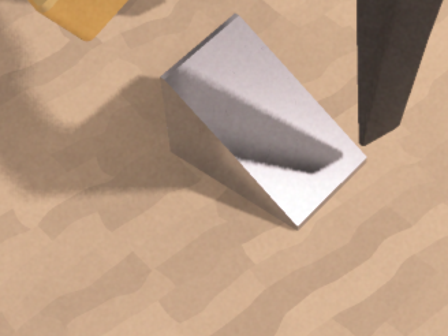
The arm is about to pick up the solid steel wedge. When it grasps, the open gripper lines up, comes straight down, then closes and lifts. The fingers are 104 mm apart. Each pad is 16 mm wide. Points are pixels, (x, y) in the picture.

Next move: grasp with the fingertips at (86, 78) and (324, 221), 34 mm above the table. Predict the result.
The fingers miss it, and close on air.
